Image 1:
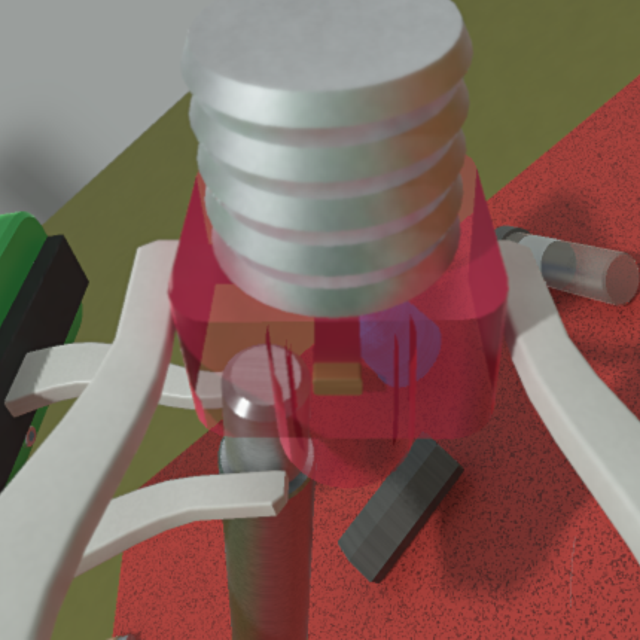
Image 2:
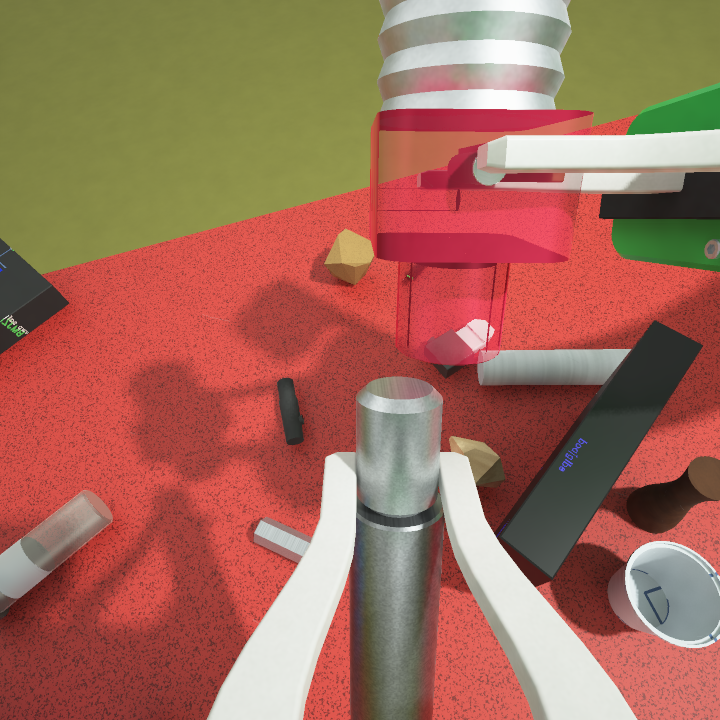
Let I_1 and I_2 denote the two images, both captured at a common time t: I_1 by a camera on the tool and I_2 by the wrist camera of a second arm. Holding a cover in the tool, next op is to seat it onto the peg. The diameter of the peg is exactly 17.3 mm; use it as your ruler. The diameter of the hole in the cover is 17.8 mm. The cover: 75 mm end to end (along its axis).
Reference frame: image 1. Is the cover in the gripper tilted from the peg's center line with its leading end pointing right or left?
Right
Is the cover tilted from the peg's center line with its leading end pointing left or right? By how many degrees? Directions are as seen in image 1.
5° right
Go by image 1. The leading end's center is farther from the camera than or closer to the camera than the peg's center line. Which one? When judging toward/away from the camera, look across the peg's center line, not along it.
Closer
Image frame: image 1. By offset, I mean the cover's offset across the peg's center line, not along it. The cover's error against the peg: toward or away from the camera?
Toward
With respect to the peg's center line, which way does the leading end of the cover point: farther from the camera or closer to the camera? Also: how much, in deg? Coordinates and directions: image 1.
0°
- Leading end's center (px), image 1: (345, 421)
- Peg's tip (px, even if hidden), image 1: (265, 374)
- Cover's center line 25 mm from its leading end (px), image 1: (340, 322)
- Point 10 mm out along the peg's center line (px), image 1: (265, 338)
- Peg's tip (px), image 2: (399, 387)
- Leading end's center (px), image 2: (446, 346)
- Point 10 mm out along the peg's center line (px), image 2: (400, 338)
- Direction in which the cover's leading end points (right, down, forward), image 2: [-0.01, 0.93, 0.37]
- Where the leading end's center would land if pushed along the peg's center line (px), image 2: (445, 365)
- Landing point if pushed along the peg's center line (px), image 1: (344, 437)
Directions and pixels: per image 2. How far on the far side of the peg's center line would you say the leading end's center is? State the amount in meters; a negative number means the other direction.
0.016
